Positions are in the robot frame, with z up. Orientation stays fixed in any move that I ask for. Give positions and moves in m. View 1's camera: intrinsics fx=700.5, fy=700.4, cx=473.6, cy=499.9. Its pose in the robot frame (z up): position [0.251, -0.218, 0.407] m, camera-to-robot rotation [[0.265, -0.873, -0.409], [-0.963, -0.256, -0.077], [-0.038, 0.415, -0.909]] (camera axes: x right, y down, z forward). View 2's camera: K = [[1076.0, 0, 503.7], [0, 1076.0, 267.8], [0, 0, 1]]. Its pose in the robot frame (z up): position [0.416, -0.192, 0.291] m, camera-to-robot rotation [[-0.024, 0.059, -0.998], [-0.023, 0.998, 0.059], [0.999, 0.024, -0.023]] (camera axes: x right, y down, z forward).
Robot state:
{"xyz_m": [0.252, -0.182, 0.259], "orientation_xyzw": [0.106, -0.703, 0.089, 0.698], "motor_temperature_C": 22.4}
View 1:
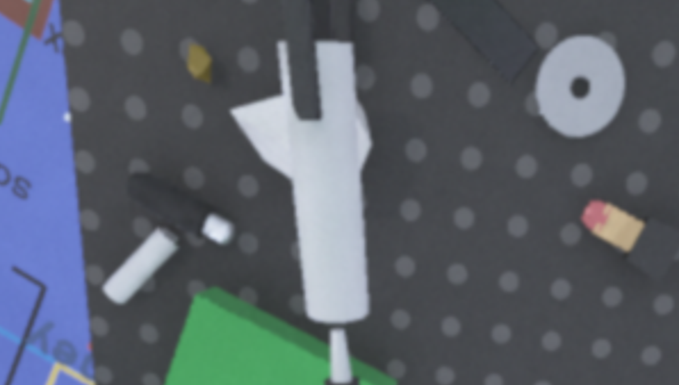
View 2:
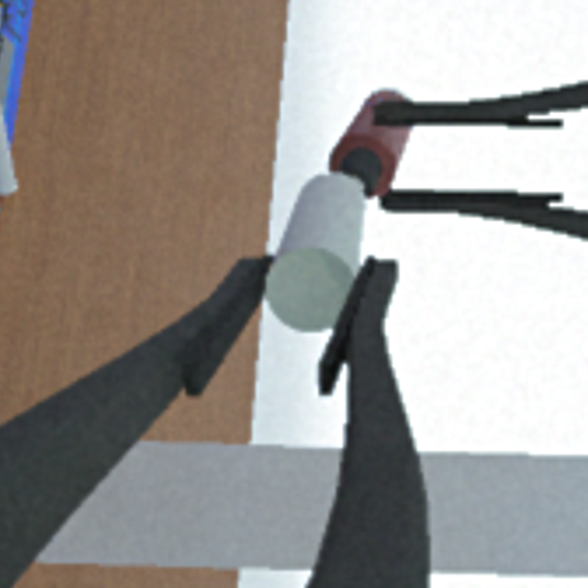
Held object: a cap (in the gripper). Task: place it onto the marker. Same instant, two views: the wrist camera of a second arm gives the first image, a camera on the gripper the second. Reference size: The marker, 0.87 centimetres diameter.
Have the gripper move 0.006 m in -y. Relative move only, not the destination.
[0.000, -0.006, 0.000]
